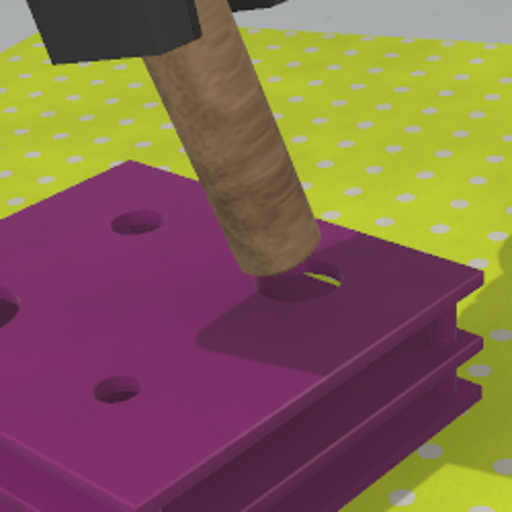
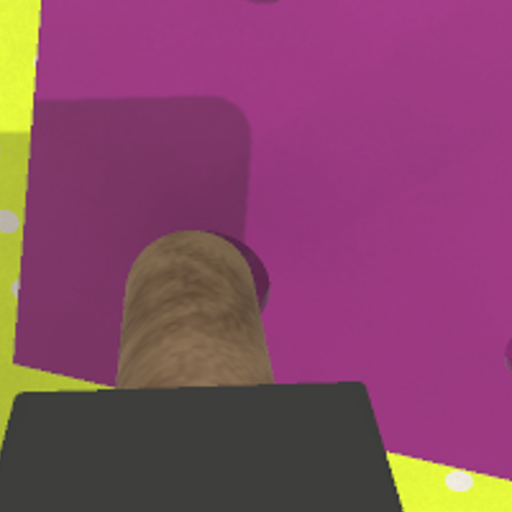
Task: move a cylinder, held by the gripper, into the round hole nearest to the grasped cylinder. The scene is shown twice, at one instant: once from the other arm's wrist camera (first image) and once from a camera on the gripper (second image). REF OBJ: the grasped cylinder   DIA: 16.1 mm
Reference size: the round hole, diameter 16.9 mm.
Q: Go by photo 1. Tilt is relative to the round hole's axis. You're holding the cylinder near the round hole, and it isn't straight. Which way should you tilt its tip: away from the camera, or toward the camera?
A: toward

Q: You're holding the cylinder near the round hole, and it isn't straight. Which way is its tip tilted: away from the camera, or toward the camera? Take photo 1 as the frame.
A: away

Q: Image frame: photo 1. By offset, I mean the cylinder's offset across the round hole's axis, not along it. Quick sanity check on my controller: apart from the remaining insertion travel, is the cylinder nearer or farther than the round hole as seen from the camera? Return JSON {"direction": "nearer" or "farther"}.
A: {"direction": "nearer"}

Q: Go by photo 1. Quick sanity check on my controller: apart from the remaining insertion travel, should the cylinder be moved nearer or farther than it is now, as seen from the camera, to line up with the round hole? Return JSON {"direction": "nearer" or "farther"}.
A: {"direction": "farther"}

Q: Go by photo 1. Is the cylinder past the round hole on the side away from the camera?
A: No

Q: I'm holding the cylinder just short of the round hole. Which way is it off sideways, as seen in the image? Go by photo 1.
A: Left.

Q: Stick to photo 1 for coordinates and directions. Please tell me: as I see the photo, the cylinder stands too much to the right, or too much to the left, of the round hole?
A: Too much to the left

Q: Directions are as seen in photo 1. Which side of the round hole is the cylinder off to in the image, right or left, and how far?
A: Left, 2.8 mm

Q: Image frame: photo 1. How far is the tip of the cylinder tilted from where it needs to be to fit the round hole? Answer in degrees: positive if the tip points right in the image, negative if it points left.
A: +16.1°
